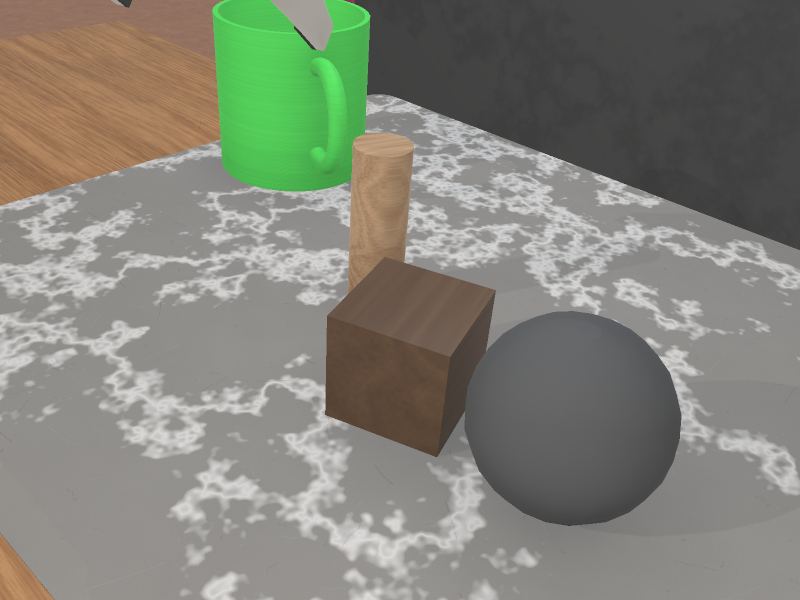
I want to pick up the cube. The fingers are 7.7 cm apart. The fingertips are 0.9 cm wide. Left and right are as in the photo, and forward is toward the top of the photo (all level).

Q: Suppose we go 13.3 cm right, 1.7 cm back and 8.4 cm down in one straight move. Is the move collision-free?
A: Yes
